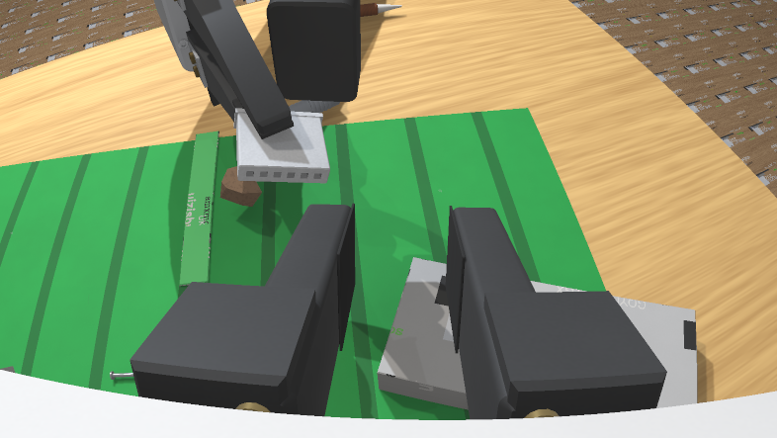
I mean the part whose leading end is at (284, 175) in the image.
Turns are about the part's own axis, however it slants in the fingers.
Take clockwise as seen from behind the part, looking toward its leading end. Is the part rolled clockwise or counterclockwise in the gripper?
counterclockwise
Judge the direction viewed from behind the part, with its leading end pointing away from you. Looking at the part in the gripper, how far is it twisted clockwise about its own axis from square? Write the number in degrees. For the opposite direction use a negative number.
-16
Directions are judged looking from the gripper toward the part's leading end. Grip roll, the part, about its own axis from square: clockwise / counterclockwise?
counterclockwise
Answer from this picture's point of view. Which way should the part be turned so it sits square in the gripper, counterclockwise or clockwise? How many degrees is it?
counterclockwise, 16°
